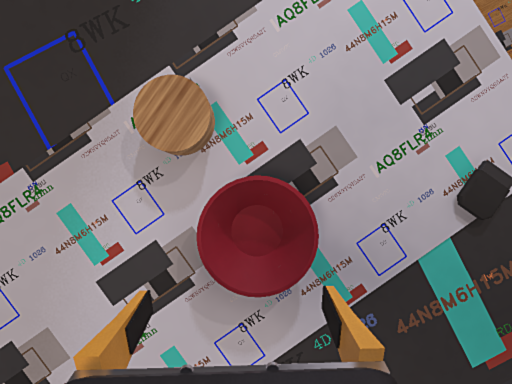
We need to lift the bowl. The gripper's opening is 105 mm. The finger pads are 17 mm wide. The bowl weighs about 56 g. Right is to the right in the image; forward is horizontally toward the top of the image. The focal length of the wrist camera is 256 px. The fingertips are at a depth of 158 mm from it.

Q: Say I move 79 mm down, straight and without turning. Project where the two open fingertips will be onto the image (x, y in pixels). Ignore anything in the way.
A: (185, 262) and (298, 260)

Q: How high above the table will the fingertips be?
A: 0 mm

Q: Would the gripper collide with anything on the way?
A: Yes
